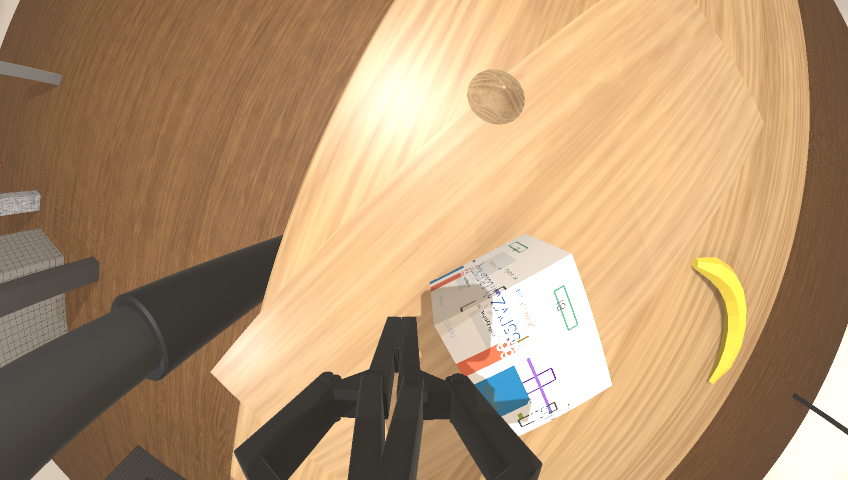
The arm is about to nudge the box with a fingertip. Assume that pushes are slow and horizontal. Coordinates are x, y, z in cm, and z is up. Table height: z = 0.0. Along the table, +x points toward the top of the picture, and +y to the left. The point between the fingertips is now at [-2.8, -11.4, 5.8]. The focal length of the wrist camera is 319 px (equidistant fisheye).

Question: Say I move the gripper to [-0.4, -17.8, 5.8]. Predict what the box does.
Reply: It slides, and turns clockwise by about 40° (seen from above).

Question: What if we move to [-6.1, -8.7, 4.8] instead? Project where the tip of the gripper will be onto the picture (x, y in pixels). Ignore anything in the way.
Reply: [358, 369]

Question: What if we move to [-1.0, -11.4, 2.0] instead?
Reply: [405, 274]
